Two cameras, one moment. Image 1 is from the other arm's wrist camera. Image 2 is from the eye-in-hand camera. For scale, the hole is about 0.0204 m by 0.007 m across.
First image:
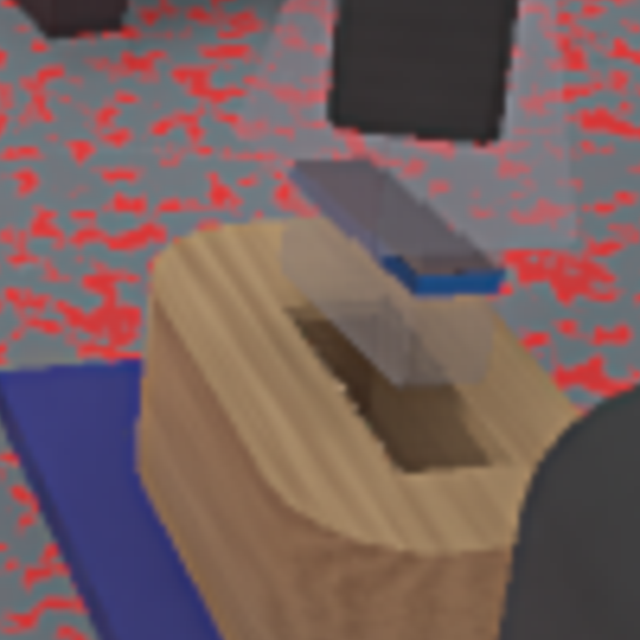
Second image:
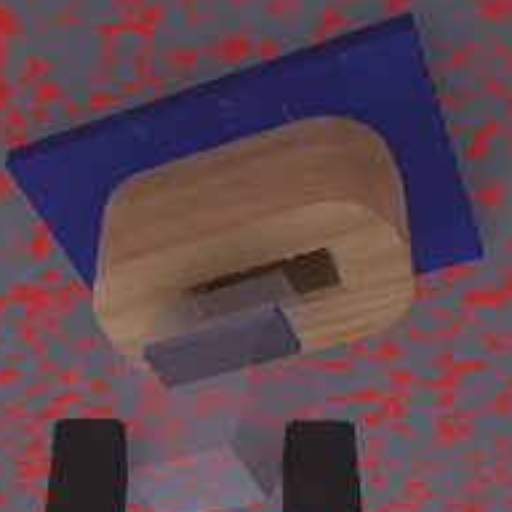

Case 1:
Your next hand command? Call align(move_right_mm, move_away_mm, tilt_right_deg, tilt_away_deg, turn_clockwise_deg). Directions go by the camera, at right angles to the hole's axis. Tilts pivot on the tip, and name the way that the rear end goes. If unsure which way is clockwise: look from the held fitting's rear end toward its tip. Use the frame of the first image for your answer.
align(1.7, -4.5, -1, -6, 4)
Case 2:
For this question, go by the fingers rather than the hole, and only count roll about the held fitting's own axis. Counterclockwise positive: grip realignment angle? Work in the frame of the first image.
-28°
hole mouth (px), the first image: [393, 381]
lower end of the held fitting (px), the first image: [376, 324]
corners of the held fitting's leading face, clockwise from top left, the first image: [282, 271], [355, 266], [479, 382], [400, 389]
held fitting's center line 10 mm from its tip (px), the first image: [394, 206]
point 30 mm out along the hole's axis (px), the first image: [438, 22]
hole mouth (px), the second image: [263, 290]
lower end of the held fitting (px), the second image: [229, 306]
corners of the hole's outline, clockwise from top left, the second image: [185, 292], [326, 251], [342, 288], [205, 325]
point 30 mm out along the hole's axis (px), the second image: [261, 462]
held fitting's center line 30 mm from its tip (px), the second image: [198, 475]
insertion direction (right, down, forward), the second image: [0.02, -0.79, 0.62]
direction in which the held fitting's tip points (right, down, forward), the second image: [0.12, -0.76, 0.64]
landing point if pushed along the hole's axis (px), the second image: [229, 296]
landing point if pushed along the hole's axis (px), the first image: [374, 345]
